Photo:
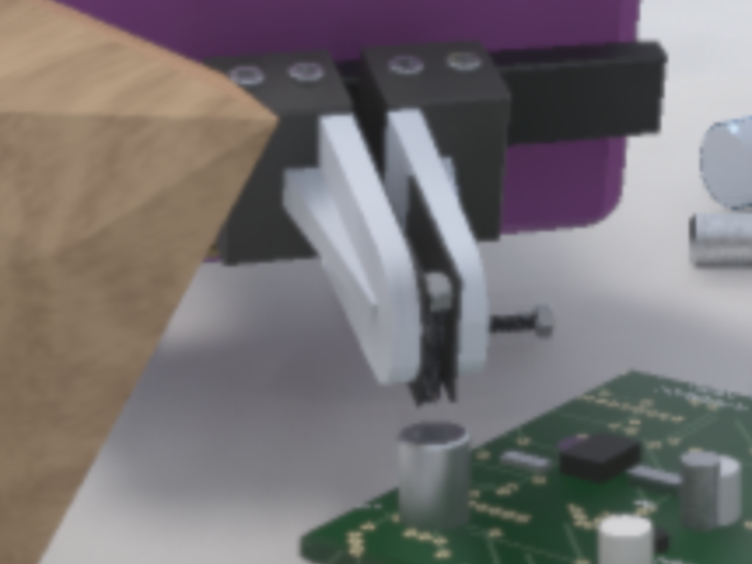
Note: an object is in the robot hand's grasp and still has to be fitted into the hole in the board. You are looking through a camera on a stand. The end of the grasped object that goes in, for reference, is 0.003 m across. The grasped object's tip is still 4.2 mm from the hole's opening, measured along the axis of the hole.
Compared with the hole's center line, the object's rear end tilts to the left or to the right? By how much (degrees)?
4 deg right
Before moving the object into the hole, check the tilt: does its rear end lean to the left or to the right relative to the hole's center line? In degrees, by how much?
4 deg right
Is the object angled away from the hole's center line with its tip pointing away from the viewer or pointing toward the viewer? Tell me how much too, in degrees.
14 deg away
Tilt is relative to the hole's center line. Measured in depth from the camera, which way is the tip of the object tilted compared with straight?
Away from the camera
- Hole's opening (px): (433, 433)
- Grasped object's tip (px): (428, 398)
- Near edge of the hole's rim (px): (433, 439)
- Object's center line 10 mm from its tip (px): (432, 331)
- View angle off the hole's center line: 69 deg
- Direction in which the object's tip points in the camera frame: [-0.11, 0.86, 0.50]
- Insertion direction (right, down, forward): [-0.01, 0.96, 0.28]
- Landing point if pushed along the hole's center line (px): (429, 430)
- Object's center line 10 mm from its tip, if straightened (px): (427, 322)
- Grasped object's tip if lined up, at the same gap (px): (432, 401)
